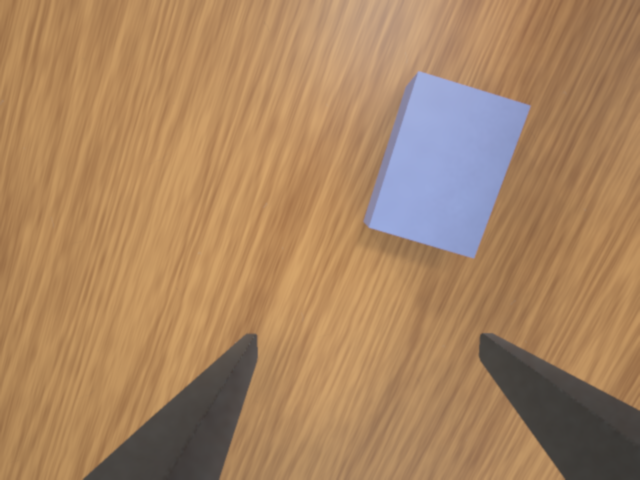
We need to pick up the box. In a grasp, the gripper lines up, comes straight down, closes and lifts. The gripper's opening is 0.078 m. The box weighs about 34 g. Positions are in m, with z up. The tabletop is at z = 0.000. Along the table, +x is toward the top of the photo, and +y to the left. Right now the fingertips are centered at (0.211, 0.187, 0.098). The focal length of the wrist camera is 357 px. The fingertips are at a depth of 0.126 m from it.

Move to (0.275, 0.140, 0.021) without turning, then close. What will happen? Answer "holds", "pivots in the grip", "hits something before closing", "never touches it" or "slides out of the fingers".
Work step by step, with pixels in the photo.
Open fingertips: (368, 171) and (514, 169)
Their height above the table: 0.021 m
Way in: clear.
The fingers overlap it by 0.008 m from their tips.
Width at the pads: 0.064 m
Once gripped, the pads press on it about 15° from head-on.
Weight: about 34 g
Center of mass: (438, 169), 0.001 m horizontally from the middle of where it's gripped
The pads can hold that.
Answer: holds
